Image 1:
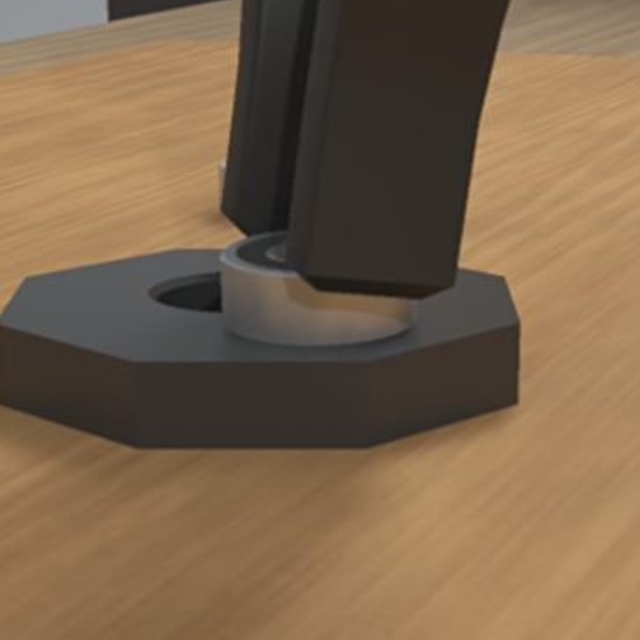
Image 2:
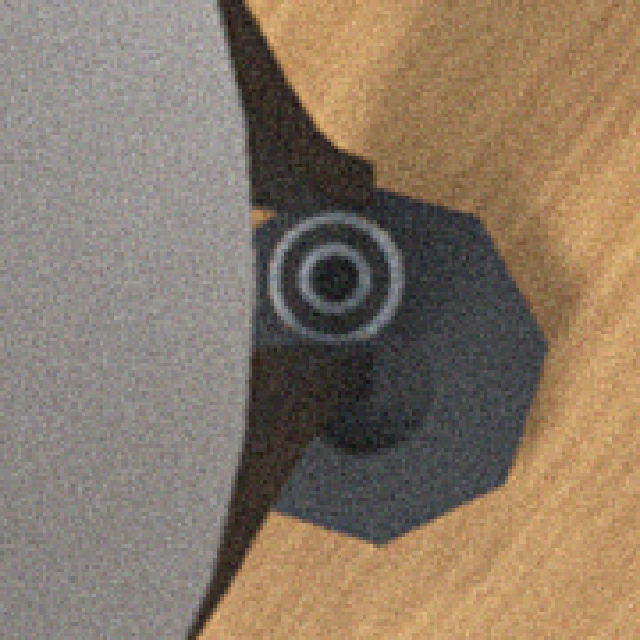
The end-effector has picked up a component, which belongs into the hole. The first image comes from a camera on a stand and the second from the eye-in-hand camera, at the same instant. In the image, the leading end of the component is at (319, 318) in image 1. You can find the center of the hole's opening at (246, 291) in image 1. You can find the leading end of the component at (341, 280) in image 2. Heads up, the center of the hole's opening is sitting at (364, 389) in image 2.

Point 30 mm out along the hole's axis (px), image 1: (242, 19)
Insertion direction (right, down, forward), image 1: [0.00, 0.95, 0.31]
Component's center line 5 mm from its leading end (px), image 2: (336, 279)
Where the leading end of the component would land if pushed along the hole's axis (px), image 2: (342, 280)
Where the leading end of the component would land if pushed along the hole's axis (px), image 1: (319, 323)

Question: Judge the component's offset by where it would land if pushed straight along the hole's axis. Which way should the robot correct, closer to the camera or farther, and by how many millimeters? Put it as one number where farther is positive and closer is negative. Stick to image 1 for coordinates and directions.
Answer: +15.9 mm

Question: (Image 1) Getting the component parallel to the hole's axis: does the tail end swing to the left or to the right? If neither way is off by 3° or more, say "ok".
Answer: ok

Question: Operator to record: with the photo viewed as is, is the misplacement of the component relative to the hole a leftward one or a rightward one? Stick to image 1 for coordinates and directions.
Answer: Rightward

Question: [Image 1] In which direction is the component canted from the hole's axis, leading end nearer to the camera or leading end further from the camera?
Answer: Further

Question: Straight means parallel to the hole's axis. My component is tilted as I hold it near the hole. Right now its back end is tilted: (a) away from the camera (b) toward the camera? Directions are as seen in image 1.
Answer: b

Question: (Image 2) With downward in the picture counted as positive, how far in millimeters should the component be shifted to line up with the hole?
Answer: +17.4 mm

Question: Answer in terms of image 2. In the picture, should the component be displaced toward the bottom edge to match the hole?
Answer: Yes
